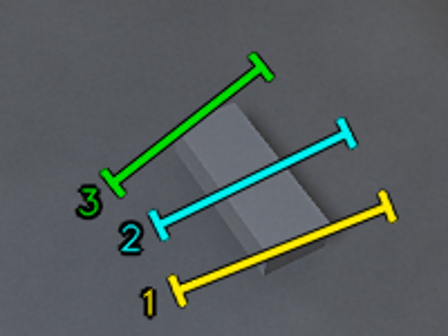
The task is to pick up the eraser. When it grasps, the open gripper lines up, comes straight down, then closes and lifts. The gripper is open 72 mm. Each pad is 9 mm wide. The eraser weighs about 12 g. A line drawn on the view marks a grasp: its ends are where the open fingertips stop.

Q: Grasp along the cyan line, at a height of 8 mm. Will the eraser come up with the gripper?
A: Yes
